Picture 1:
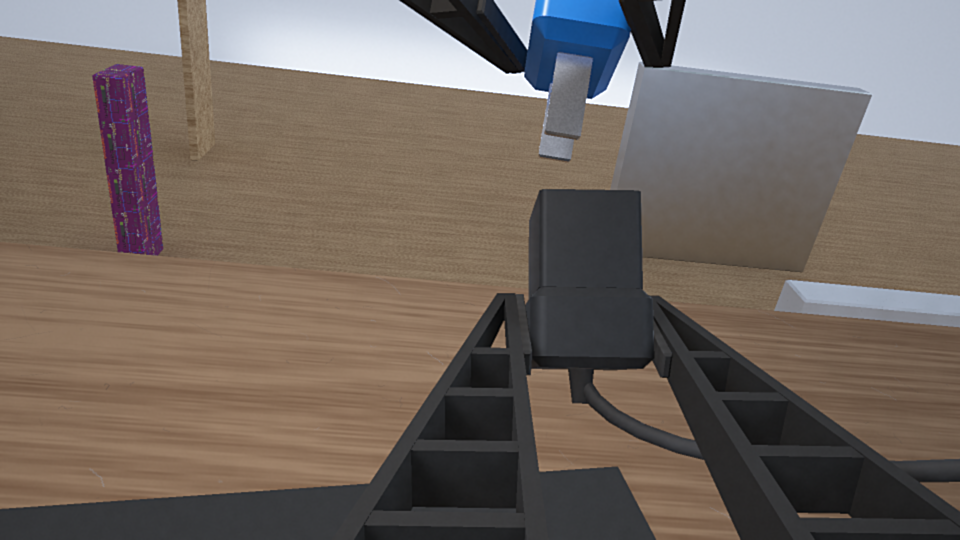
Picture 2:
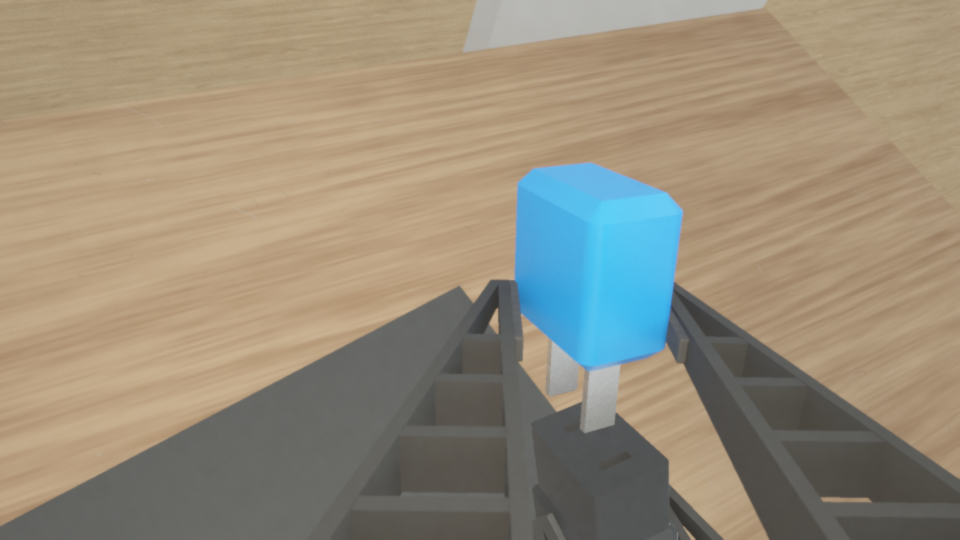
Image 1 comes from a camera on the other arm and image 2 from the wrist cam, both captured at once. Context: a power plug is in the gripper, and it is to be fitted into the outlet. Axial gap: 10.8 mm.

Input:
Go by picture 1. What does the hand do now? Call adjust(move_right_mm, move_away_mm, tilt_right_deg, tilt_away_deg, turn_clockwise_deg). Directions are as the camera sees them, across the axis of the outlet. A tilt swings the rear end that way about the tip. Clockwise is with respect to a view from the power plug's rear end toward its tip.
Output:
adjust(4.0, 2.1, -9, -1, 0)
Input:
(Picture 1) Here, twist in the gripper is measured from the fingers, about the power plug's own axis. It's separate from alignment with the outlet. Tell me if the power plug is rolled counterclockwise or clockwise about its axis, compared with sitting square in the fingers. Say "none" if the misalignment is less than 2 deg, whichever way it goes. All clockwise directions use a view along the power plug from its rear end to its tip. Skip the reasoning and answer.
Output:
Counterclockwise
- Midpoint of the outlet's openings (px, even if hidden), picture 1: [579, 208]
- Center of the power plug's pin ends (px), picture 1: [557, 148]
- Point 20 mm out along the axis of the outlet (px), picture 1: [579, 105]
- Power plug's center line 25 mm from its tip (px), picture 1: [577, 24]
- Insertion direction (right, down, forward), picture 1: [-0.02, 0.99, -0.16]
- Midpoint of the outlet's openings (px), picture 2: [596, 441]
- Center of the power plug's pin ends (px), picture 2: [578, 409]
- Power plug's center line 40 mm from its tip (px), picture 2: [594, 205]
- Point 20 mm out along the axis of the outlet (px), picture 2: [589, 357]
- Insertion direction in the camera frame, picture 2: [0.13, 0.89, 0.43]
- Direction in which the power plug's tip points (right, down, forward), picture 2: [-0.01, 0.93, 0.38]
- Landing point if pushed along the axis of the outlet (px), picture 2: [582, 454]
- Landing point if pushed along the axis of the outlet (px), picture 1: [557, 205]
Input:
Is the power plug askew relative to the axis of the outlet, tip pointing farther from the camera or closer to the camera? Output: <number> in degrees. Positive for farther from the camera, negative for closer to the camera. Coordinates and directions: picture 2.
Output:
-4
